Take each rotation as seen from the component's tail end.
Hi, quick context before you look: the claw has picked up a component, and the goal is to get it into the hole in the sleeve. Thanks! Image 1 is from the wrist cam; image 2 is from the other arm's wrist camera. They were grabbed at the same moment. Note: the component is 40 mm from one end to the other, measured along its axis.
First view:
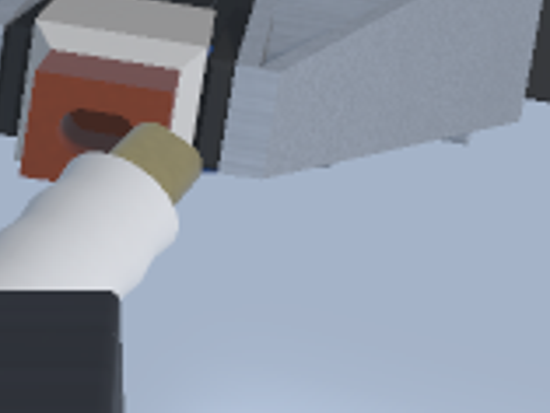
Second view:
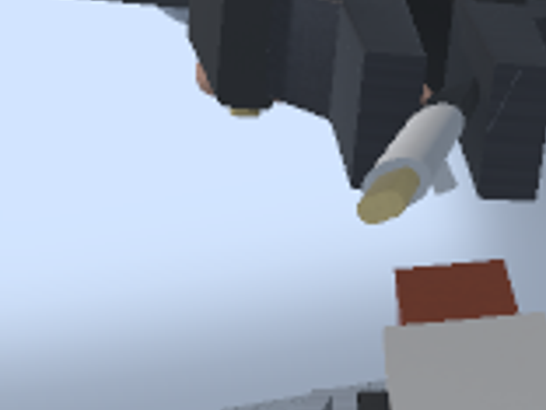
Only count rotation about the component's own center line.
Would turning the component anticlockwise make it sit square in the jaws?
Yes
